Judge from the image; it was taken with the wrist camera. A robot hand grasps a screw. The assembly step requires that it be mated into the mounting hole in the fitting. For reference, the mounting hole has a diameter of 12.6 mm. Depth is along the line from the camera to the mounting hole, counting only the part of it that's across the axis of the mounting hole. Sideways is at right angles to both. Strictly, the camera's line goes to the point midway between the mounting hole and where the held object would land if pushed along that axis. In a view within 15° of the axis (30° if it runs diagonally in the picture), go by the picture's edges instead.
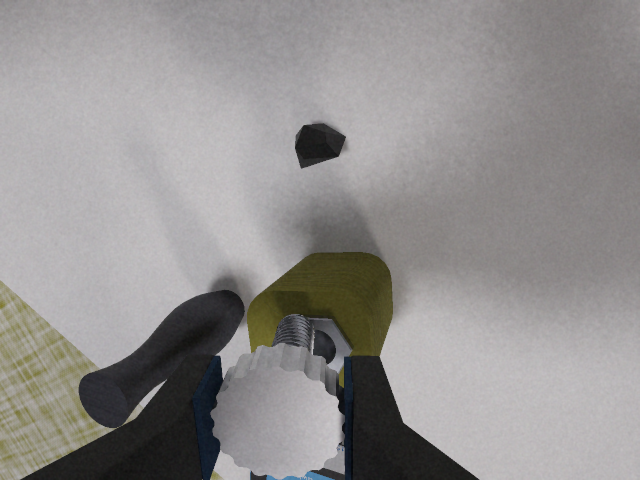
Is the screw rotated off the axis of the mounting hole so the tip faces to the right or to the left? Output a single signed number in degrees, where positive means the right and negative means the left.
-14
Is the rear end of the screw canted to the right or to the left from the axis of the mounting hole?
right
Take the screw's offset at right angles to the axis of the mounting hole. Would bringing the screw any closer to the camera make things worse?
Yes
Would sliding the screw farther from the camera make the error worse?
No
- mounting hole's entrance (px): (316, 347)
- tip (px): (296, 330)
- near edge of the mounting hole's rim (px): (327, 334)
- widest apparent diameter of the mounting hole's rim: 40 px
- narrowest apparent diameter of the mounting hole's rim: 34 px
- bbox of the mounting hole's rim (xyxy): [298, 329, 335, 366]
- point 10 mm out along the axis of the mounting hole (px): (305, 364)
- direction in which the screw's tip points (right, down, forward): [0.04, -0.28, 0.96]
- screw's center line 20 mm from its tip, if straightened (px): (268, 364)
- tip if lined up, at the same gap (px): (313, 352)
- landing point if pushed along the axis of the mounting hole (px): (299, 326)
